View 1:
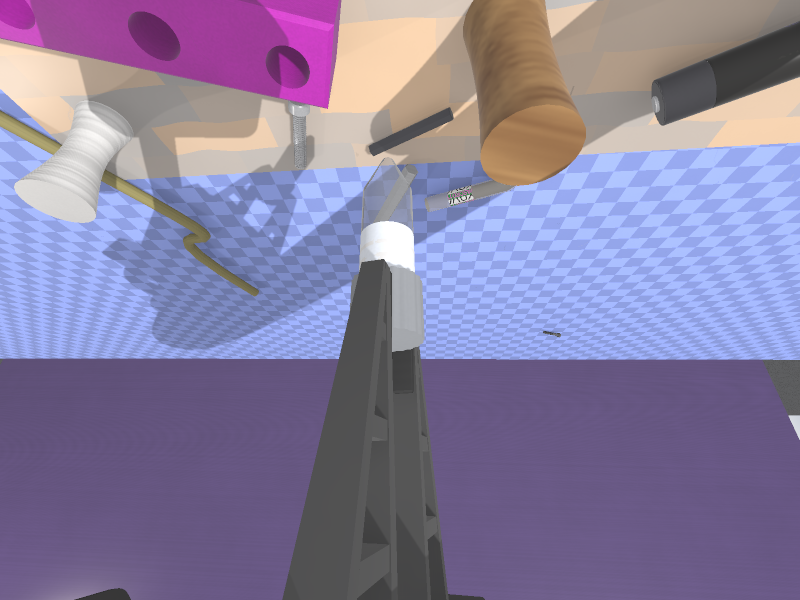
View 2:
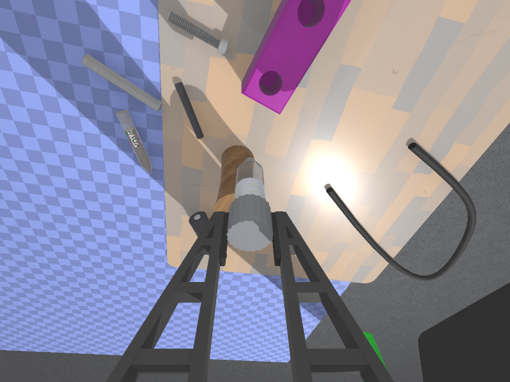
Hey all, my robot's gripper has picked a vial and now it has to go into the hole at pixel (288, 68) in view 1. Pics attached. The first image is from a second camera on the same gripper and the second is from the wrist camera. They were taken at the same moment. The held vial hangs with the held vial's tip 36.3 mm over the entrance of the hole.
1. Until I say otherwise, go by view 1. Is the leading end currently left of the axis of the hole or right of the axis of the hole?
Right
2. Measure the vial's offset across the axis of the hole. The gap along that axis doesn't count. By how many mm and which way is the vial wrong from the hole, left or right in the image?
33 mm right
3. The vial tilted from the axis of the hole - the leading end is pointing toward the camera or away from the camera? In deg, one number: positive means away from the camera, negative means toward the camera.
-1
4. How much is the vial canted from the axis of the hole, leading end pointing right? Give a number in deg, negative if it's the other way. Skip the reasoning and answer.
-2
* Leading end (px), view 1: (387, 161)
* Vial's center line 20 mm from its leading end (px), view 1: (387, 218)
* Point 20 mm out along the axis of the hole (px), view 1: (276, 108)
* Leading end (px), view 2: (250, 160)
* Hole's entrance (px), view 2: (270, 83)
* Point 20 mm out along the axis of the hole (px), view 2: (274, 92)
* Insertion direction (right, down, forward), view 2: [-0.03, -0.58, 0.82]
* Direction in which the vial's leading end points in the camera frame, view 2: [0.00, -0.59, 0.80]
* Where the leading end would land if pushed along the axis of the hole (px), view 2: (248, 132)
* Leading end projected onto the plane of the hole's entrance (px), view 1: (391, 82)
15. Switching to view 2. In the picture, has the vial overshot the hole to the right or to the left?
It has overshot to the left.
